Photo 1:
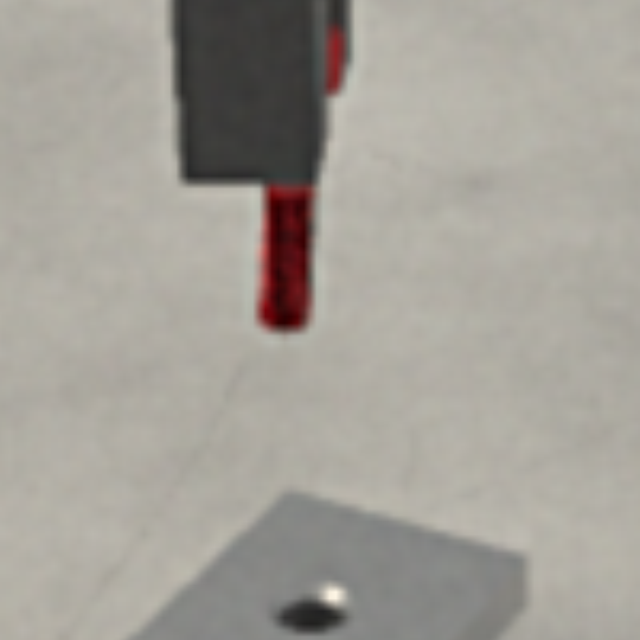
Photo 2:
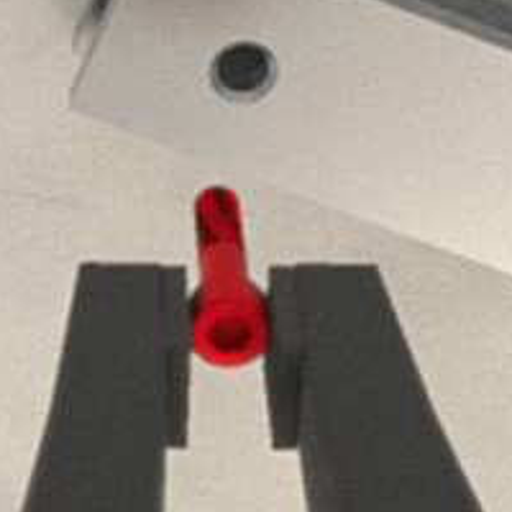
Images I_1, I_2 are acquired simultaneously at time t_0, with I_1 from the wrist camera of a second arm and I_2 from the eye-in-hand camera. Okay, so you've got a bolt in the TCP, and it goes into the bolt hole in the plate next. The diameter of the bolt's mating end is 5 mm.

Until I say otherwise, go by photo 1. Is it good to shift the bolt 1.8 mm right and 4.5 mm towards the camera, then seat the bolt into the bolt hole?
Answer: No. Tilt the bolt's tail end 4 deg left, pivoting on its tip. Then make that move, and push it straight in.
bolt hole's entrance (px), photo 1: (311, 608)
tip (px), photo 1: (283, 322)
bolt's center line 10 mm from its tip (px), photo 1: (288, 221)
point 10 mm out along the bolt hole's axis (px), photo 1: (309, 517)
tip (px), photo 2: (216, 205)
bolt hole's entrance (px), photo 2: (243, 72)
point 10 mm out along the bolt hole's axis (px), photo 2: (248, 110)
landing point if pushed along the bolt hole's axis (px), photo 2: (206, 91)
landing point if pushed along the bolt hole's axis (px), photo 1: (291, 581)
